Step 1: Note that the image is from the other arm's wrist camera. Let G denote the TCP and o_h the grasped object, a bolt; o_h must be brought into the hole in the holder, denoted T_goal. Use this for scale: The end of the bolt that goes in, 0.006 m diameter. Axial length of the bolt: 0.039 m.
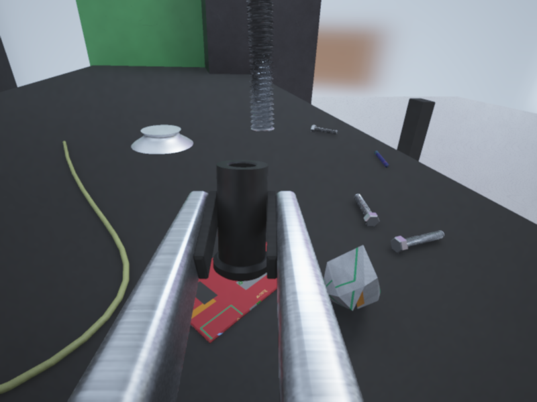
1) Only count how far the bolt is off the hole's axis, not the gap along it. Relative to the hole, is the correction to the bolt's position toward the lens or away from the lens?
Toward the lens
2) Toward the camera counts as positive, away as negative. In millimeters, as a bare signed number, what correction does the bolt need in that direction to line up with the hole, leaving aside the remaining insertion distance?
2
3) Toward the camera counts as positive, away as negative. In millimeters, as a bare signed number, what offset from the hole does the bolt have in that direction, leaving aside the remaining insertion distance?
-2
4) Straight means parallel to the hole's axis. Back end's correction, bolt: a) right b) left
a
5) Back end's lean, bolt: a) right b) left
b
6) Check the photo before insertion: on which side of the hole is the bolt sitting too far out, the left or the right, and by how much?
The right, 5 mm
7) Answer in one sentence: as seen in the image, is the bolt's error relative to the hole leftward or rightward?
Its error is rightward.
